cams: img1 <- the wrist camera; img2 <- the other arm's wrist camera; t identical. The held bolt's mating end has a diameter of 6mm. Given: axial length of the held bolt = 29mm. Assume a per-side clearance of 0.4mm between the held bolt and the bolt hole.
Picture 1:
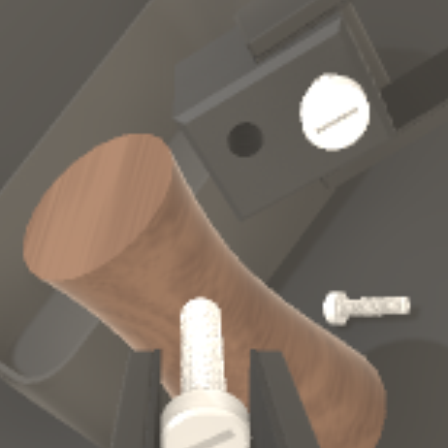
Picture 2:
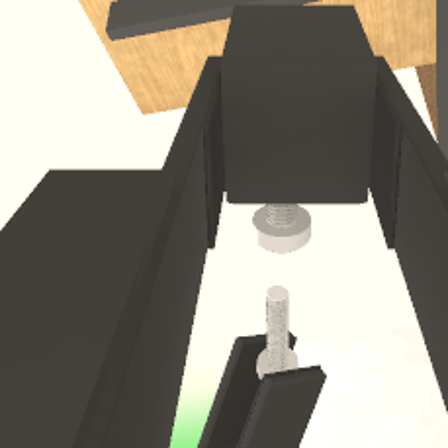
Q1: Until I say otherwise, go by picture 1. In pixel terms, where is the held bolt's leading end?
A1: [200, 314]
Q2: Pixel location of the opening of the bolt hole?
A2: [245, 140]
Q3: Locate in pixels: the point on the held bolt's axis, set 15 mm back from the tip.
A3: [203, 377]
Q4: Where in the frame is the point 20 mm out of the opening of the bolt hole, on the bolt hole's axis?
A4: [251, 191]
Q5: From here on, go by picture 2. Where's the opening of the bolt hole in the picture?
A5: [281, 143]
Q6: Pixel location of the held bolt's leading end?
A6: [277, 292]
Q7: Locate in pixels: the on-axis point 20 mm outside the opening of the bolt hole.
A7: [281, 221]
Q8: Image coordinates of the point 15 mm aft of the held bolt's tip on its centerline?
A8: [277, 335]
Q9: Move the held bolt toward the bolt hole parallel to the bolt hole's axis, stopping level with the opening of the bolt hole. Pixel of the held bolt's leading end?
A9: [277, 122]
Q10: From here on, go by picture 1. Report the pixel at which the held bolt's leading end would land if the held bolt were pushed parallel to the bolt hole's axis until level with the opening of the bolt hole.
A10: [196, 163]
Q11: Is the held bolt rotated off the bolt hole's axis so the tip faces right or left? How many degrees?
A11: 0 degrees
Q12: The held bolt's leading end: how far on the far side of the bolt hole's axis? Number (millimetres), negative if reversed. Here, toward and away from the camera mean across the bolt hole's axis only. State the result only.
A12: 4
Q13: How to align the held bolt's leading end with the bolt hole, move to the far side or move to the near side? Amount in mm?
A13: 4 mm to the near side
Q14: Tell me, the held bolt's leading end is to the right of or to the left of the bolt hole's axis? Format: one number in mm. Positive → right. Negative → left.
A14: -9
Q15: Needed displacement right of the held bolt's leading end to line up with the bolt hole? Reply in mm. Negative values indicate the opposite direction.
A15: 9
